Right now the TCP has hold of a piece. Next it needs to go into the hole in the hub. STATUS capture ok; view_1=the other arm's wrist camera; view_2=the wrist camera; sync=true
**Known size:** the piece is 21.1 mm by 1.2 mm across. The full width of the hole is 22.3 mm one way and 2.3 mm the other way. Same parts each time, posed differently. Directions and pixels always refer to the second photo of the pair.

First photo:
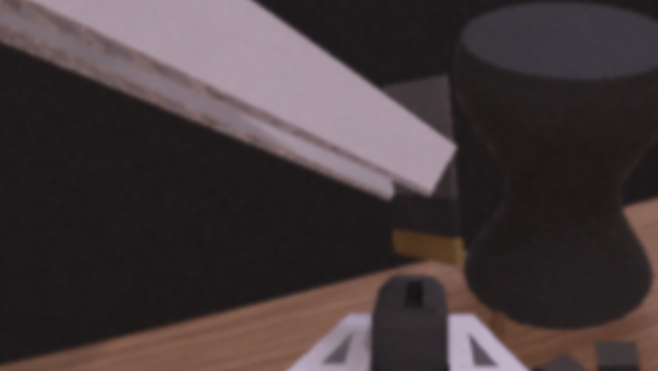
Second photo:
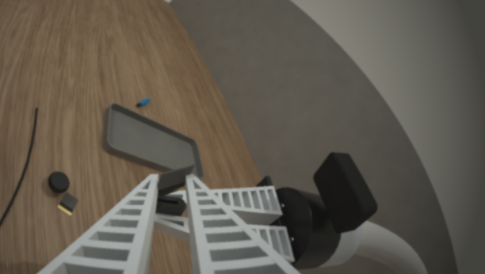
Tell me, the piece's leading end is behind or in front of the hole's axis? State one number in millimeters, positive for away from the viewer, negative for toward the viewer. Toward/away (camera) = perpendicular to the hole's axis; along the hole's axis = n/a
+3

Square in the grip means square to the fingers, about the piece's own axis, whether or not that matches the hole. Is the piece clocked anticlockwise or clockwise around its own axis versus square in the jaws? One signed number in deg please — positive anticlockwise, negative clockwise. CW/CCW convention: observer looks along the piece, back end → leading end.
+26

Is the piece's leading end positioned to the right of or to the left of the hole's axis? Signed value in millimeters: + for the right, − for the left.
+2

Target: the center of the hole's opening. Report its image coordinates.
(161, 200)

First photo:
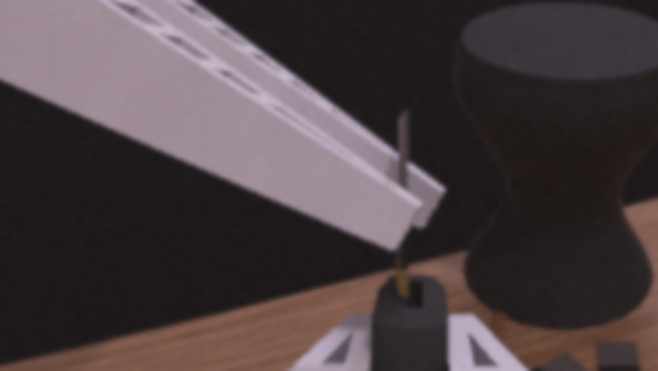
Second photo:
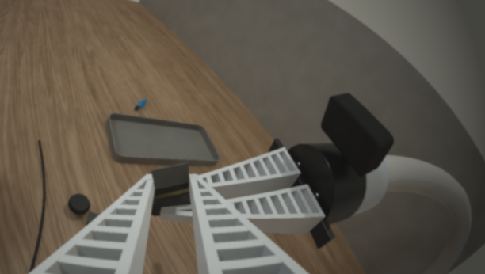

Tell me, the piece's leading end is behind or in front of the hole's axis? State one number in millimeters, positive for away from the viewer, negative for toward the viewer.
-2

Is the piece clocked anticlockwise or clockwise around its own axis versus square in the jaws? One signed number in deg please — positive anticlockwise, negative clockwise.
+12

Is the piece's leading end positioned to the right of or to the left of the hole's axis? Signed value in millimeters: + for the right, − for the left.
0

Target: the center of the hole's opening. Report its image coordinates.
(172, 192)

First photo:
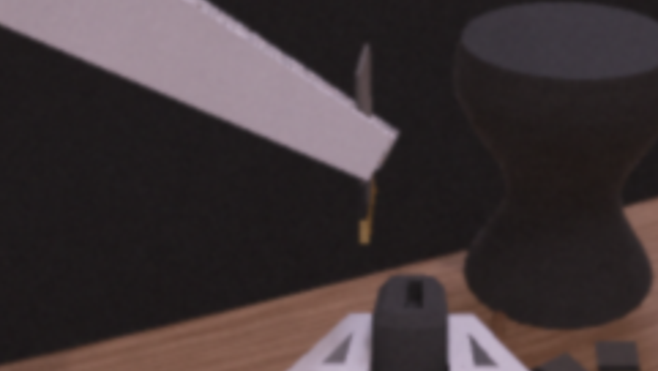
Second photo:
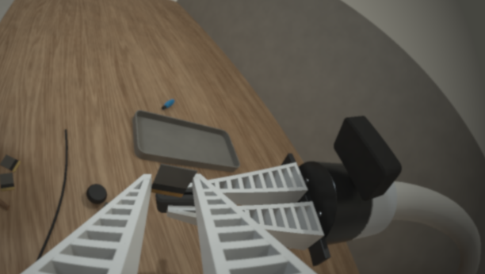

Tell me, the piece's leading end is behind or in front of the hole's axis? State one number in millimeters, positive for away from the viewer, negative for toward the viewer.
-8

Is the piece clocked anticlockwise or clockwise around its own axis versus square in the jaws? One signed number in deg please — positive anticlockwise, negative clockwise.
0

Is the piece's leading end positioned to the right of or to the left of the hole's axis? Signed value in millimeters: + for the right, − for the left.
-10

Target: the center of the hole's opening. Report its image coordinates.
(180, 193)
